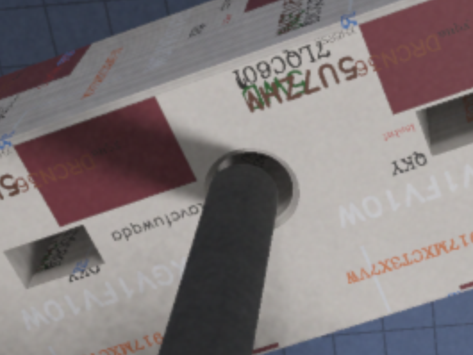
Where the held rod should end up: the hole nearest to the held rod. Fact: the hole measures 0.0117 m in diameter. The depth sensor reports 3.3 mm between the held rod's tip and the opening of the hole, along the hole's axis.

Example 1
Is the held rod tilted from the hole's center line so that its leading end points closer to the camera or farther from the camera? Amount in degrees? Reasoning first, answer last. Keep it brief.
If it were straight, the held rod would be seen about 27° from end-on
It's seen about 27° from end-on
Its back end leans 27 - 27 = 0°
So: 0°

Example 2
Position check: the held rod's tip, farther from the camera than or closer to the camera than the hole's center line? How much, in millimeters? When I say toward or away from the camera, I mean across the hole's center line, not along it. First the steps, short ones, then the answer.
Leading end at (243, 195), hole at (252, 191)
Gap along the axis ≈ 3.3 mm
Pushed straight in, it lands at (246, 185)
Its miss has a component of 4.6 px closer to the camera
Scale that way ≈ 6.17 px/mm
Offset = 4.6 / 6.17 = 0.7 mm
So: Closer, 0.7 mm
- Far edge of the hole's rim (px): (244, 225)
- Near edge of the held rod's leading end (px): (250, 165)
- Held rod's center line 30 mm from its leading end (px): (216, 311)
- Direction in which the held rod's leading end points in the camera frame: [-0.03, -0.47, 0.88]
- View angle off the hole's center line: 27°
